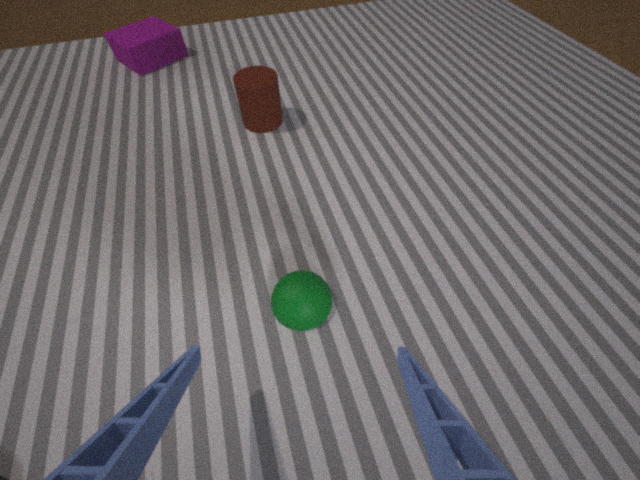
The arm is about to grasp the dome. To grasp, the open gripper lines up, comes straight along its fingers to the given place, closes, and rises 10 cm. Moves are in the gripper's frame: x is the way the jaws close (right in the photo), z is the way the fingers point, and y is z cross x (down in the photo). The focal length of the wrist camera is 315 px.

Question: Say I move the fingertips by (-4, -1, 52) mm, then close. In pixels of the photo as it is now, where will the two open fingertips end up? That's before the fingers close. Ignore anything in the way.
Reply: (226, 297) and (370, 298)

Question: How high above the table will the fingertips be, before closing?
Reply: 7 mm

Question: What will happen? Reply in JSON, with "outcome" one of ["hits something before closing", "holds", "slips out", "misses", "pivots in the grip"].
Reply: {"outcome": "holds"}
